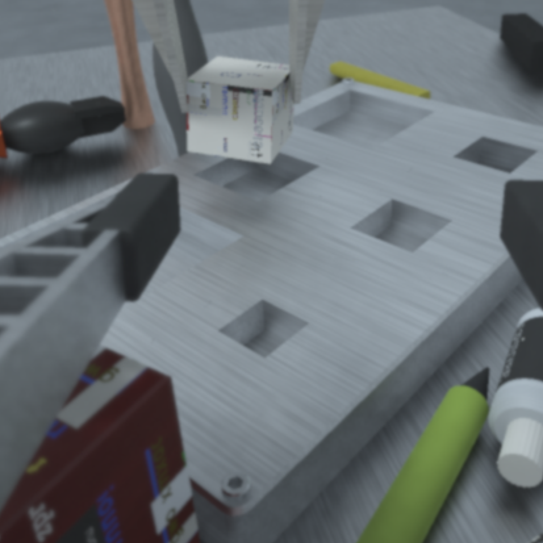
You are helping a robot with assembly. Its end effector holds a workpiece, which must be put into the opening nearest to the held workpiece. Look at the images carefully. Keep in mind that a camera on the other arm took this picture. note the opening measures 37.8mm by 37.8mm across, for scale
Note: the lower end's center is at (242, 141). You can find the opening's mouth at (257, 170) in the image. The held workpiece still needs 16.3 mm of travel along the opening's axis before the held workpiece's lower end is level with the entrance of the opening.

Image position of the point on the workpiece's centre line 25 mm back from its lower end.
(243, 82)

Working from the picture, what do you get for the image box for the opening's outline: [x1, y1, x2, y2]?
[193, 144, 320, 201]

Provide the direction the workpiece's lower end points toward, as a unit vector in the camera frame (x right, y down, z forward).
[-0.06, 0.89, 0.45]

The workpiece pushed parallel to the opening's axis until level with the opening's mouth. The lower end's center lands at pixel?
(245, 178)

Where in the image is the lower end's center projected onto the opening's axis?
(254, 134)

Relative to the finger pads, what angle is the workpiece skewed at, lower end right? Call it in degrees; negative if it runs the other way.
-5

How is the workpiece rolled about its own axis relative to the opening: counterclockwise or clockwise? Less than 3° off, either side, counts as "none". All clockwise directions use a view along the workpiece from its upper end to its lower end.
counterclockwise

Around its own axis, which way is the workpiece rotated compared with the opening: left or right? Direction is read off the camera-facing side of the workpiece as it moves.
right

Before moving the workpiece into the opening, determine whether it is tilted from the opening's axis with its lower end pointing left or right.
left

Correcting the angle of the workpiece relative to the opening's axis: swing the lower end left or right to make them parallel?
right

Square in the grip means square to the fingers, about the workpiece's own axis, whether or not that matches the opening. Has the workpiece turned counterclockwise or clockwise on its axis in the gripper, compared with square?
clockwise

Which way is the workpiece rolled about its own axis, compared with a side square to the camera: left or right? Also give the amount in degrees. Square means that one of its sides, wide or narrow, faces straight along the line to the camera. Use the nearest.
left, 18°

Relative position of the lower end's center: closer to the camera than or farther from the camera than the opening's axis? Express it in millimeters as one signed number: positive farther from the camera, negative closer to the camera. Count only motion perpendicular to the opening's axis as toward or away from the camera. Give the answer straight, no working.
-6.1

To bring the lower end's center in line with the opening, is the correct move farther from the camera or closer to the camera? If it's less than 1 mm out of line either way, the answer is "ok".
farther

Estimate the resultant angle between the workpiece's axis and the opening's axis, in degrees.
6°
